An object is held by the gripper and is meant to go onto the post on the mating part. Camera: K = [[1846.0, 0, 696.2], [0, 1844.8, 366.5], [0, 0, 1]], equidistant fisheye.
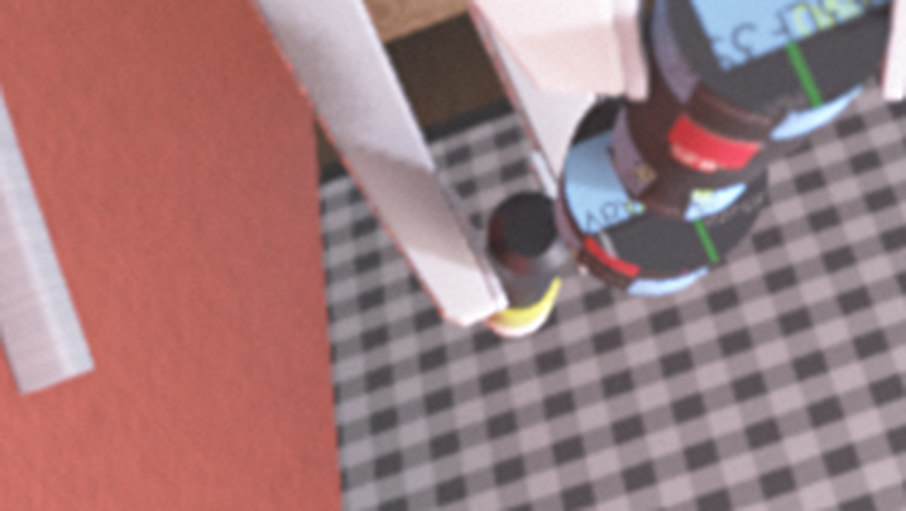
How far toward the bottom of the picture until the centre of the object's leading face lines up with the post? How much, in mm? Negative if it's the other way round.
+2.4
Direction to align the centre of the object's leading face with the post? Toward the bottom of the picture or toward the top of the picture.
down
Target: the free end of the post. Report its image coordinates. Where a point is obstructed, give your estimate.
(530, 231)
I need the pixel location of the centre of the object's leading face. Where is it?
(645, 203)
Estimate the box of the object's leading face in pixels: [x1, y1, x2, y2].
[554, 115, 734, 293]
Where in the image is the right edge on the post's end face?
(557, 231)
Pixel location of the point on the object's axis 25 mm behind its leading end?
(667, 170)
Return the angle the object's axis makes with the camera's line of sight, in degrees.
9°
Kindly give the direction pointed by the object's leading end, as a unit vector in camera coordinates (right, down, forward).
[-0.12, 0.05, 0.99]
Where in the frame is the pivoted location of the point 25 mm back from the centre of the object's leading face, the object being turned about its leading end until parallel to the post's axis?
(668, 171)
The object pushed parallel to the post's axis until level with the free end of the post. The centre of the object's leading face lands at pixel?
(639, 212)
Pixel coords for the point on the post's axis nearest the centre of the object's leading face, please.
(532, 223)
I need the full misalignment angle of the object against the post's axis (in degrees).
0°
